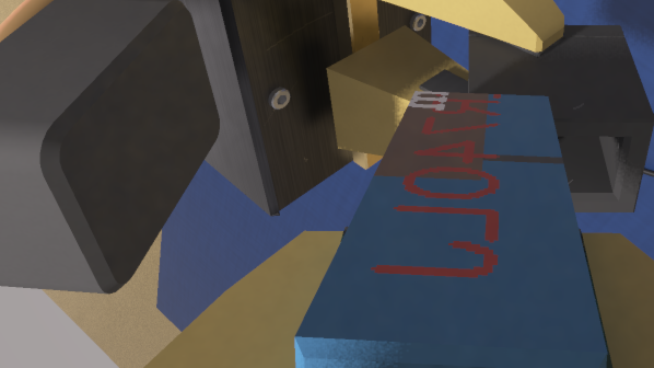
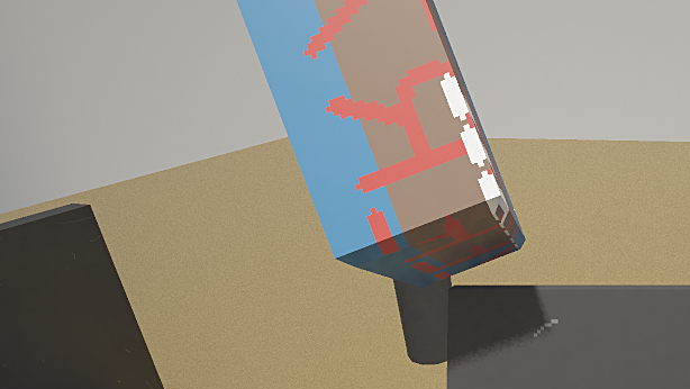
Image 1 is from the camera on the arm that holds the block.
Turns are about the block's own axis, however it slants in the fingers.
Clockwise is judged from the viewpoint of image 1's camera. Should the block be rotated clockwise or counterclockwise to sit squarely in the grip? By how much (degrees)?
1 degree counterclockwise
